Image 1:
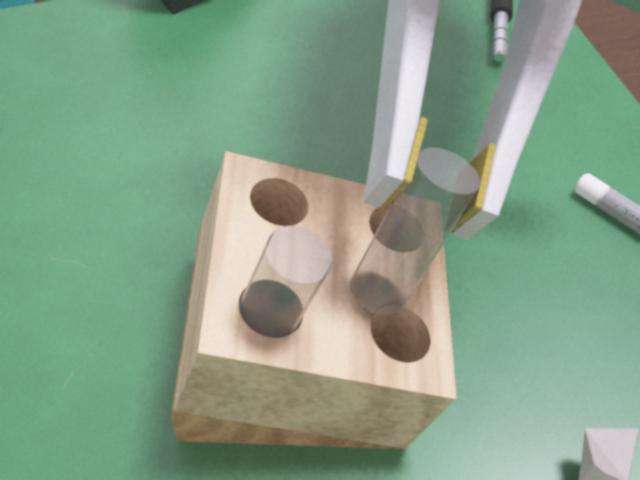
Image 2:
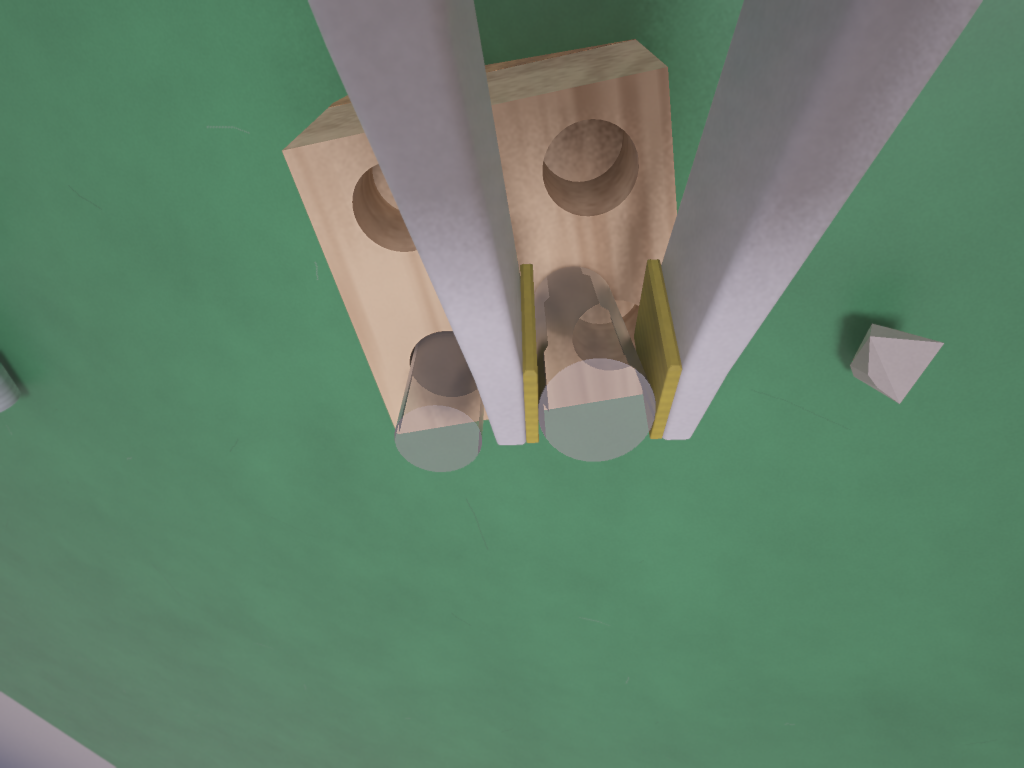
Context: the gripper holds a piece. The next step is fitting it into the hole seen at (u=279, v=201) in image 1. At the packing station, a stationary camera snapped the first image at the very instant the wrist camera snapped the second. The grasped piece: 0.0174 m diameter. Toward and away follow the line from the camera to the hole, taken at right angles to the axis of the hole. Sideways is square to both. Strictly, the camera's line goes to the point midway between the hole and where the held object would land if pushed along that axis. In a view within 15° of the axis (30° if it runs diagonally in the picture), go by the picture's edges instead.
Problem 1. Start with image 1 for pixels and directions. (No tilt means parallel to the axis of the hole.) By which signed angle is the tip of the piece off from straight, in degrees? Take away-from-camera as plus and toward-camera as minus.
-9°
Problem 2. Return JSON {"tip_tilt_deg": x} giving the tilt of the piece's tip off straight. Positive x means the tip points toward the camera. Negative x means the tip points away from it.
{"tip_tilt_deg": 9}
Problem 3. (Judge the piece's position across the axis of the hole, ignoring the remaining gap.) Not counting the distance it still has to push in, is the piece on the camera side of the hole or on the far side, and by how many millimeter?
On the camera side, 14.4 mm.
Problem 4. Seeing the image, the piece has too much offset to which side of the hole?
The right
